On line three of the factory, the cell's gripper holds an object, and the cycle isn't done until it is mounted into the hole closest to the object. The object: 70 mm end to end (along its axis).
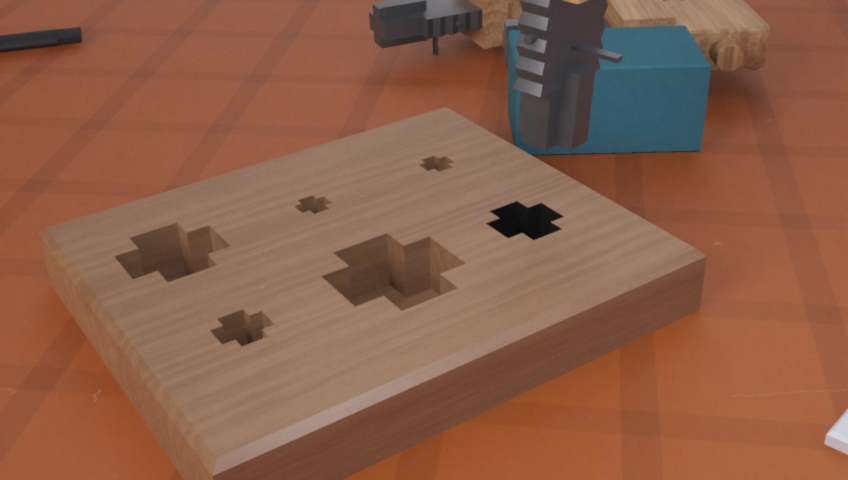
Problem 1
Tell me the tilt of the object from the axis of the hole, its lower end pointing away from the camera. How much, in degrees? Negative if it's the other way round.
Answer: -1.5

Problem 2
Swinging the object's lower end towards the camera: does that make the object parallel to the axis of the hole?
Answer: No

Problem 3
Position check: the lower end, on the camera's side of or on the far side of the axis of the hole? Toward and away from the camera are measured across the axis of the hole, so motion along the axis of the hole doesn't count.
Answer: Far side

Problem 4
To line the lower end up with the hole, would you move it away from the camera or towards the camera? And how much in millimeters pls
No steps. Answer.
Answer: 3 mm towards
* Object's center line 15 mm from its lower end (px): [559, 62]
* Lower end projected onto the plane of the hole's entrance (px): [548, 214]

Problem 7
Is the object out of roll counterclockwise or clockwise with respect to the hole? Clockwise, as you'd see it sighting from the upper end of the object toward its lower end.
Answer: Counterclockwise

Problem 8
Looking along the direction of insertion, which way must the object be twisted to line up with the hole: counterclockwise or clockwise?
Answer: clockwise
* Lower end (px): [552, 137]
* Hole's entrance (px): [525, 220]

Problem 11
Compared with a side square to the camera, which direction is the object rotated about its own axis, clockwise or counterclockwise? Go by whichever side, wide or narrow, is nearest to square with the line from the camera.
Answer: Clockwise
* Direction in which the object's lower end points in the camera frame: [-0.02, 0.87, 0.50]
